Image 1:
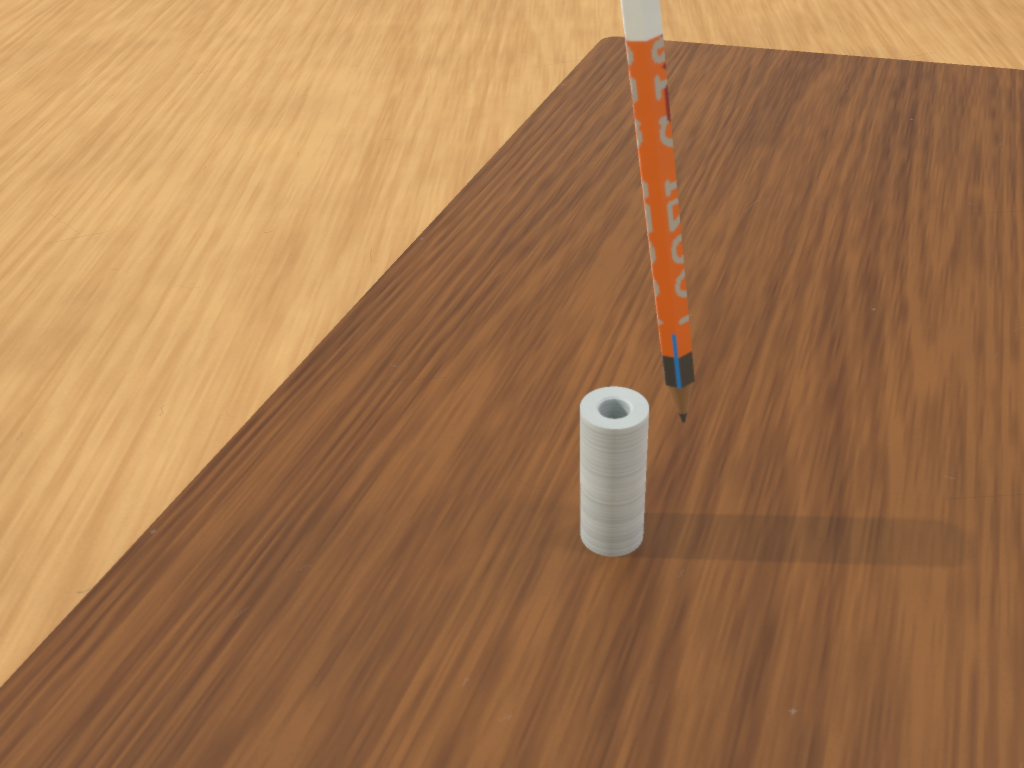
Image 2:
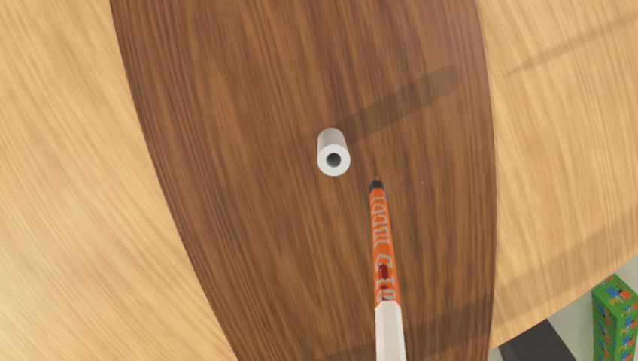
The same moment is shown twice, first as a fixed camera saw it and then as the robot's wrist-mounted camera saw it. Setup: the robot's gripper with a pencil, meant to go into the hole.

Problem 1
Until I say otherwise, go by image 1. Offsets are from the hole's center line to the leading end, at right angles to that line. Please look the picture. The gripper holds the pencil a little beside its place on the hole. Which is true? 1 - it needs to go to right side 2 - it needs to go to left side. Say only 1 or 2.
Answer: 2
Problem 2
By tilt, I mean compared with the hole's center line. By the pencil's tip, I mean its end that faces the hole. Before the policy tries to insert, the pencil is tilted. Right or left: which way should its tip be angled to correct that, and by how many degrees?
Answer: Left, 7.6 degrees
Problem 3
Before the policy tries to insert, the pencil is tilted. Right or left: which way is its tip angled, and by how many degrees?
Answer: Right, 7.6 degrees
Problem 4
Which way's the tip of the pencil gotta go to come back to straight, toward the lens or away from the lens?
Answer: Toward
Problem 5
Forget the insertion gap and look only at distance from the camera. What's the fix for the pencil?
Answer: Move it away from the camera.
